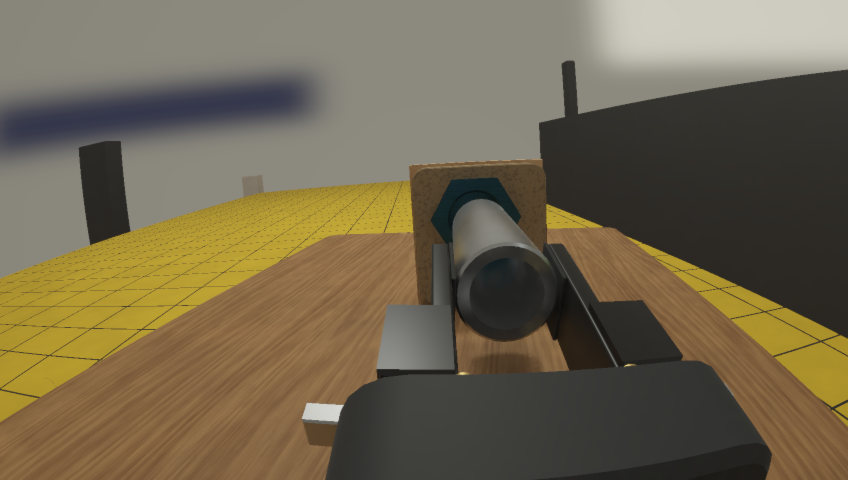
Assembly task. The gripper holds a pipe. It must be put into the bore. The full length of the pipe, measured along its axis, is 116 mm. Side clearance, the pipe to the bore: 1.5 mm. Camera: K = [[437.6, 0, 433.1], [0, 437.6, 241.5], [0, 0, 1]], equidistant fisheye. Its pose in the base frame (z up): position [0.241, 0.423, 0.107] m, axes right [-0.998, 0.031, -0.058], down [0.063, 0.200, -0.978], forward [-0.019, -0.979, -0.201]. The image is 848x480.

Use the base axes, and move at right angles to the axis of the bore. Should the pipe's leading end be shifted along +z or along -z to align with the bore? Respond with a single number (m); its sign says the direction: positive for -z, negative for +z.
0.0022
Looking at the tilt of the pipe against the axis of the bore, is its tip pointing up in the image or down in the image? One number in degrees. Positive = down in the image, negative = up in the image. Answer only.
0
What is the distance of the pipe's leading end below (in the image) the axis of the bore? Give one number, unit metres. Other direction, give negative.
-0.0021
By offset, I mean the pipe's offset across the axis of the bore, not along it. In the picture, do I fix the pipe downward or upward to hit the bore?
Fix it downward in the picture.
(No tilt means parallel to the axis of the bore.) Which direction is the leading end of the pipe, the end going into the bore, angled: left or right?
right
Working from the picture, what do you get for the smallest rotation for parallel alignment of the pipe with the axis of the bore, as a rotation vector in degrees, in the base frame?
[0, 0, 2]
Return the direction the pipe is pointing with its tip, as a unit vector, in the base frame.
[-0.07, -1.00, 0.00]
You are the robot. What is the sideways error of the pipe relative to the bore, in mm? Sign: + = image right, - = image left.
-1.8 mm
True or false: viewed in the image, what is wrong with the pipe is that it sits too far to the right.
False
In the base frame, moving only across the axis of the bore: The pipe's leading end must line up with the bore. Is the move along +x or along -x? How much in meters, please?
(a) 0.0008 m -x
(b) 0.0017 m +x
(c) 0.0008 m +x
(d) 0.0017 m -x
d
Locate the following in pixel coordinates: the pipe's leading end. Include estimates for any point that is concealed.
(481, 227)
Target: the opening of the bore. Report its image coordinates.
(476, 218)
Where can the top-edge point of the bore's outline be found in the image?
(476, 192)
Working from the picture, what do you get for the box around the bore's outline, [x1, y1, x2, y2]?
[450, 192, 502, 244]
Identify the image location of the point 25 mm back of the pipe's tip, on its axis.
(484, 236)
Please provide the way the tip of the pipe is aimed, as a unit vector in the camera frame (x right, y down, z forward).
[0.04, -0.21, 0.98]
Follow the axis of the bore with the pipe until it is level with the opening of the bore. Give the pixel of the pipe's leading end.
(473, 215)
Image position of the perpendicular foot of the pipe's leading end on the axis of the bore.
(484, 231)
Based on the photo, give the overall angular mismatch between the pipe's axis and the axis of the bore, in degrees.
2
